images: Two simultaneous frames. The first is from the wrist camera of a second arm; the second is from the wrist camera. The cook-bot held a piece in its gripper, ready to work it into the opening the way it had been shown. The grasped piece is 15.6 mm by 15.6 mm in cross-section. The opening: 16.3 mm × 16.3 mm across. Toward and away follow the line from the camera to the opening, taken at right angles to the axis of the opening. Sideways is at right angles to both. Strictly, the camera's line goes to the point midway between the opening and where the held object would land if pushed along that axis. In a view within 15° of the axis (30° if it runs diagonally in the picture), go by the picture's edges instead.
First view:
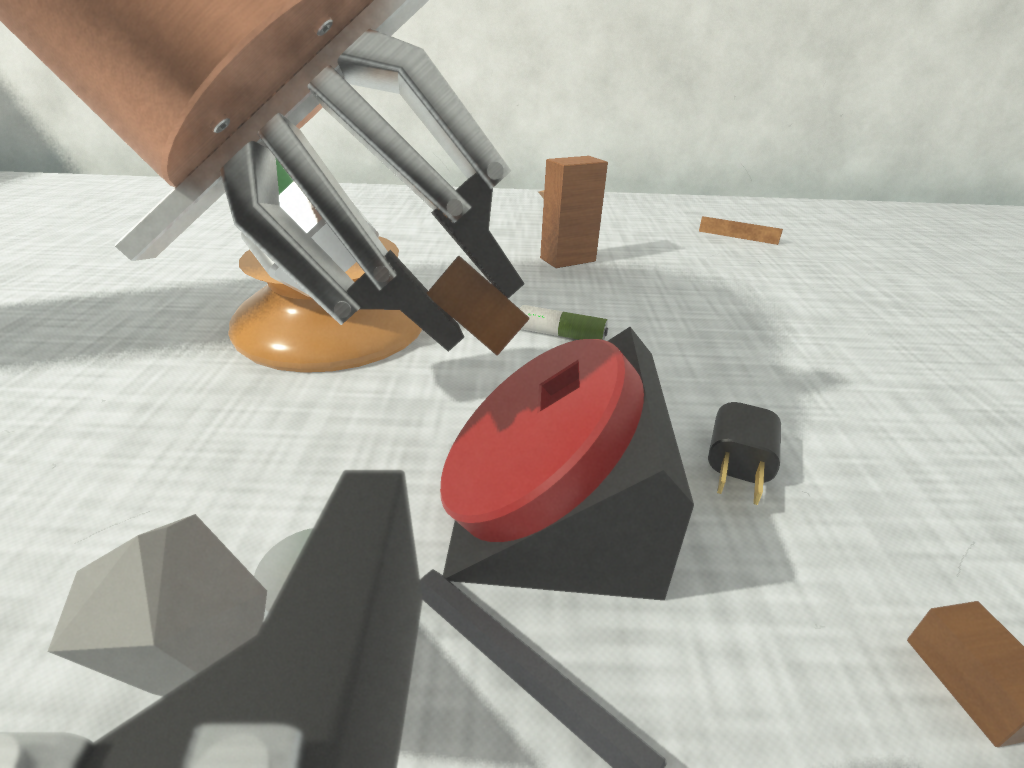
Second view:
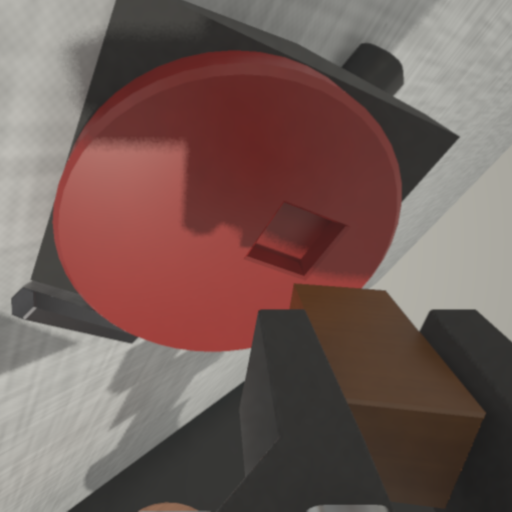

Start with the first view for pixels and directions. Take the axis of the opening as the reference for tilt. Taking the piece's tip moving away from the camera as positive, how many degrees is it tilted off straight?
-14°
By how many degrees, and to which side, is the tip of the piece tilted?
6° to the right
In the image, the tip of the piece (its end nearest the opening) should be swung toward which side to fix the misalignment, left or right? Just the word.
left
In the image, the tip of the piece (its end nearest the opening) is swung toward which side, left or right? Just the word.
right
